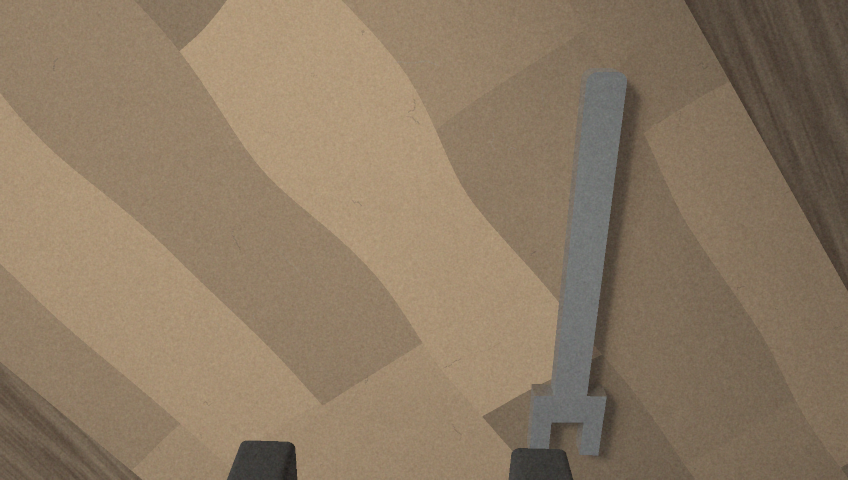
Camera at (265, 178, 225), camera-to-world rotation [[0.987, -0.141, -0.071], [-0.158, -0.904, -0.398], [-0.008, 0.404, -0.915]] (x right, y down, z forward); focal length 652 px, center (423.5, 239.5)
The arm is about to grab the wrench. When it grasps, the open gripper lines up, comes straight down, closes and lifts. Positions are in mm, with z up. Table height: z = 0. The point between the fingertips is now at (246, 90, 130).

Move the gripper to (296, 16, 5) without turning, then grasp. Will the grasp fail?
No

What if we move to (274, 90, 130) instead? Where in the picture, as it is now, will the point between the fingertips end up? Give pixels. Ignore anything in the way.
(548, 453)

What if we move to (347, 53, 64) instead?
(769, 361)
